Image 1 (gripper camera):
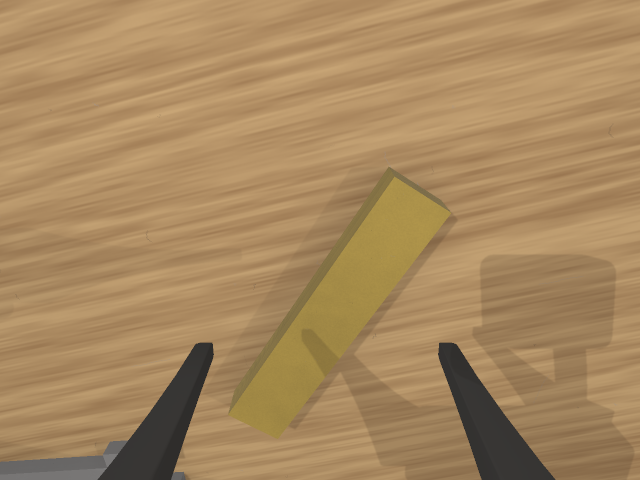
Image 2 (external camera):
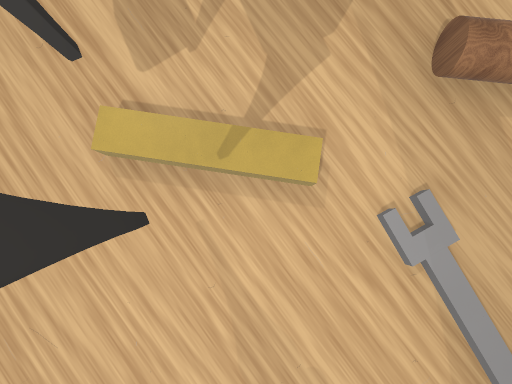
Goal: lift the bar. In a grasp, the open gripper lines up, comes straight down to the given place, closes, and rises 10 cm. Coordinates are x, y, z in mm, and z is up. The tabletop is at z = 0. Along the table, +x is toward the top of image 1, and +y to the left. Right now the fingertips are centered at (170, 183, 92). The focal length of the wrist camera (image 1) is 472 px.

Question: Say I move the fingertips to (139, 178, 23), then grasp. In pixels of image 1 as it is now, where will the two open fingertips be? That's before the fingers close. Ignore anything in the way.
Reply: (258, 321) and (411, 321)

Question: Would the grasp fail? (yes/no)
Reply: yes
